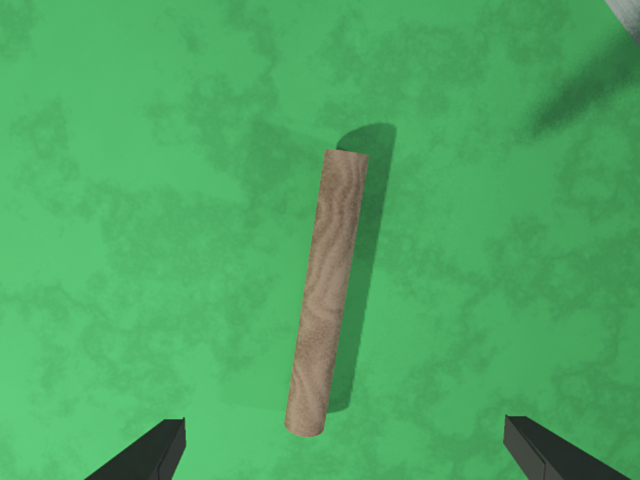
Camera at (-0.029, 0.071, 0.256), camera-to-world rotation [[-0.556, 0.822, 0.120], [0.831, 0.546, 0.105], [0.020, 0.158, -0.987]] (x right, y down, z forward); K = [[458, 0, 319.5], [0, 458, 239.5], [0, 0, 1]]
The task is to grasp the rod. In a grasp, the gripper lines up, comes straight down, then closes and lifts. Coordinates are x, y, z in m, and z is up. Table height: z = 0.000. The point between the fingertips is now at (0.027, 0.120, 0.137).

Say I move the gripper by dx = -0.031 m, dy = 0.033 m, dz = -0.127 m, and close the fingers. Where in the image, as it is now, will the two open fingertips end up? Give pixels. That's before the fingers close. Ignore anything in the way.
(328, 286) and (489, 286)

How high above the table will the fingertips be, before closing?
0.010 m

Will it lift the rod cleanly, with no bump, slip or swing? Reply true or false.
false
